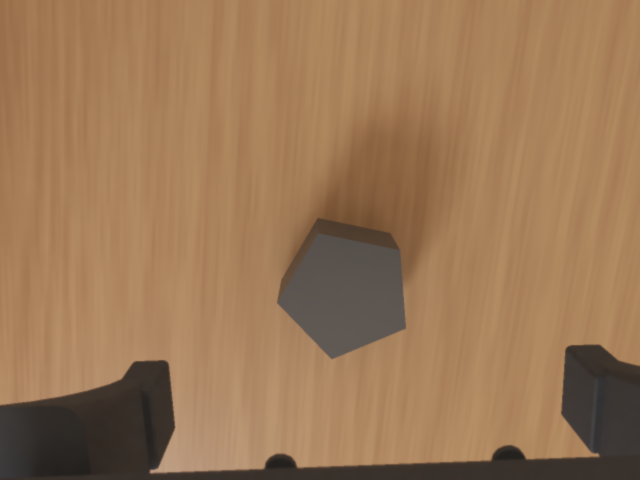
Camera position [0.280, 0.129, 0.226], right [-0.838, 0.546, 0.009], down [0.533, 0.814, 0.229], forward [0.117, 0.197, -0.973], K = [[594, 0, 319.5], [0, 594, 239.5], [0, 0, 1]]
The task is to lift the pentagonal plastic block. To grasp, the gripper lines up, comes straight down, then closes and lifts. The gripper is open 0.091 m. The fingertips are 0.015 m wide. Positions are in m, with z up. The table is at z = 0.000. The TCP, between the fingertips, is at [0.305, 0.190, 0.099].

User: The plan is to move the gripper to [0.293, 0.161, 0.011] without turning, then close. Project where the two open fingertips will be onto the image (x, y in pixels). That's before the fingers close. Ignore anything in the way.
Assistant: [207, 201] and [456, 192]

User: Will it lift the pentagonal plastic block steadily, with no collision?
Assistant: No.
